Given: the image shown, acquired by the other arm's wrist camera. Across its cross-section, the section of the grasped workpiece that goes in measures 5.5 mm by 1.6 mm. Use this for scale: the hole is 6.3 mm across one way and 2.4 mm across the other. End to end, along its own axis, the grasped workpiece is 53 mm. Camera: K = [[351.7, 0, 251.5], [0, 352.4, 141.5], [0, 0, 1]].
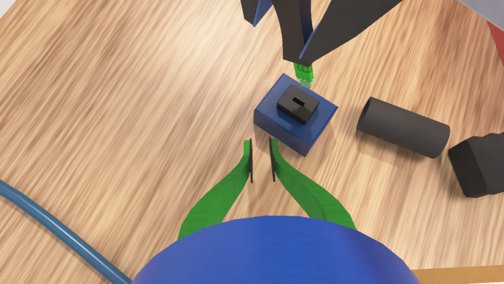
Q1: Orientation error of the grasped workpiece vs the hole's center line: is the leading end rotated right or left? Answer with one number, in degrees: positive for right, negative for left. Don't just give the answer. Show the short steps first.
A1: Leading end at [306, 86]
30 mm back along its center line: [297, 36]
If it were straight, that would be at [318, 48]
The difference has a component of 24.1 px left
At about 2.48 px/mm, that's 24.1 / 2.48 = 9.7 mm
Its top leans asin(9.7 / 30) = 19° that way, so its leading end points right
So: 19
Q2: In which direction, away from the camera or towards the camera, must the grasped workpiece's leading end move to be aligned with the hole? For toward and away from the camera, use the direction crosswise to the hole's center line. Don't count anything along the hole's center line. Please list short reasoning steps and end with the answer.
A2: Leading end at [306, 86], hole at [298, 101]
Gap along the axis ≈ 10.0 mm
Pushed straight in, it lands at [303, 95]
Its miss has a component of 7.2 px away from the camera
Scale that way ≈ 1.78 px/mm
Offset = 7.2 / 1.78 = 4.0 mm
So: Towards
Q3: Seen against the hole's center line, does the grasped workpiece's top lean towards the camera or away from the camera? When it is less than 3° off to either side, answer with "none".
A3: Away
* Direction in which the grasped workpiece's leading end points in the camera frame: [0.24, 0.55, 0.80]
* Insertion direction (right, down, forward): [-0.02, 0.34, 0.94]
